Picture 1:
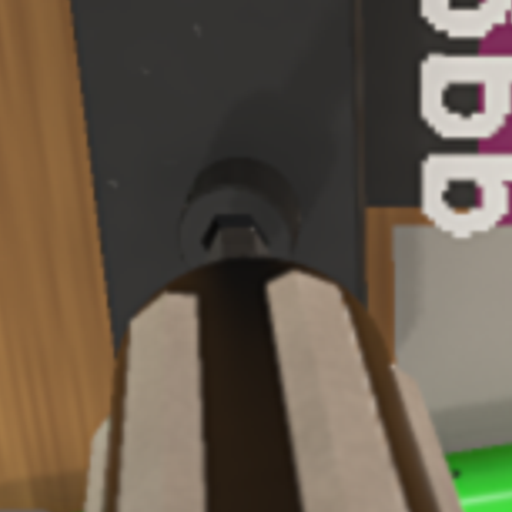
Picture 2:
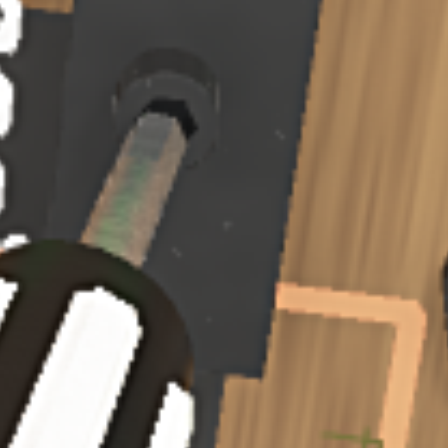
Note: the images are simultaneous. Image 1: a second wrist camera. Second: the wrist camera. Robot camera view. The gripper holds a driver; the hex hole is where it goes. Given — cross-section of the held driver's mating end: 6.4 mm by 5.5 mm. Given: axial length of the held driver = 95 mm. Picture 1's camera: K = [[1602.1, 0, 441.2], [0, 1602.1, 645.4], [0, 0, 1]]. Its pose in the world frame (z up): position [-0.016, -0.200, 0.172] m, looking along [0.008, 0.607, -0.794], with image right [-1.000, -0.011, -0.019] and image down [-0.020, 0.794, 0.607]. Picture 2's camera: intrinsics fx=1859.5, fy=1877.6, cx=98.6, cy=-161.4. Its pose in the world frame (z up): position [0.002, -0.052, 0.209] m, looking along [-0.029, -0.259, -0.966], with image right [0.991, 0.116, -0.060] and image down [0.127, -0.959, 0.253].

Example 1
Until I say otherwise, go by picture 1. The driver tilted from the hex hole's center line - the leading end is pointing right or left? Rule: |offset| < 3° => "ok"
Left
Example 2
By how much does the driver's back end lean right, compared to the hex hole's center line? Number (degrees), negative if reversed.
6
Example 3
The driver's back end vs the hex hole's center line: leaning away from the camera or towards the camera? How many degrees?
Towards, 10°
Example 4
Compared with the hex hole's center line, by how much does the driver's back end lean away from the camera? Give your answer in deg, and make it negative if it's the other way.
-10
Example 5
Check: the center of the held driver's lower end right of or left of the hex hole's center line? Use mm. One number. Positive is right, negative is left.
1
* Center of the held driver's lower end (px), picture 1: (238, 254)
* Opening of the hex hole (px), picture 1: (235, 242)
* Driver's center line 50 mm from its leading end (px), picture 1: (262, 452)
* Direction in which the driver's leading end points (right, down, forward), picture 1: [-0.14, -0.50, 0.86]
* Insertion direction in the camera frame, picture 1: [0.02, -0.61, 0.79]
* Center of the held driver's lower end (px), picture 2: (159, 135)
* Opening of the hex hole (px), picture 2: (166, 124)
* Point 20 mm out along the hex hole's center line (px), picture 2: (161, 206)
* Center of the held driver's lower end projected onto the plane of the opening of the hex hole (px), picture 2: (159, 124)
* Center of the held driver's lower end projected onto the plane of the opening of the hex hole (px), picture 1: (241, 242)
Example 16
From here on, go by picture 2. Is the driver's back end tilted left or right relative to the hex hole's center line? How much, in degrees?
Left, 10°
